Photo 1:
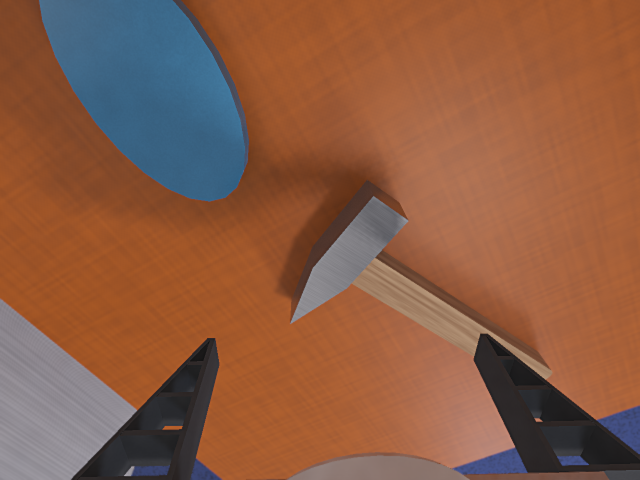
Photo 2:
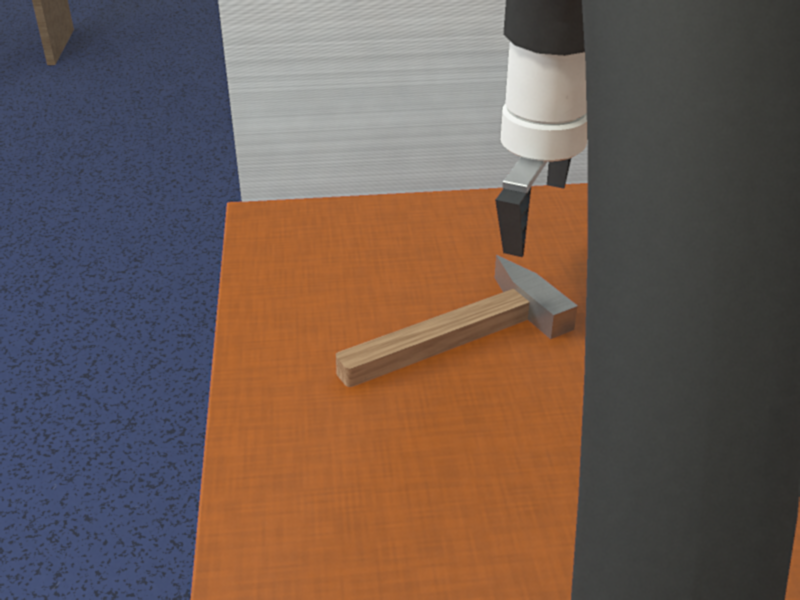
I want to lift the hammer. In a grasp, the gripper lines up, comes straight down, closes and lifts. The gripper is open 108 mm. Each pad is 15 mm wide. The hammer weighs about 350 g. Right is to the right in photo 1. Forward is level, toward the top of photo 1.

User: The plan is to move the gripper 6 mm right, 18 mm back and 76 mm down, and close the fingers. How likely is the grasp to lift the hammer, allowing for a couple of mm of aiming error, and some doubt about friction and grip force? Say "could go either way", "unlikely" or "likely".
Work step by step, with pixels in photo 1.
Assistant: Open fingertips: [256, 281] and [433, 279]
Their height above the table: 7 mm
Way in: a finger hits the hammer at [436, 299].
Answer: unlikely
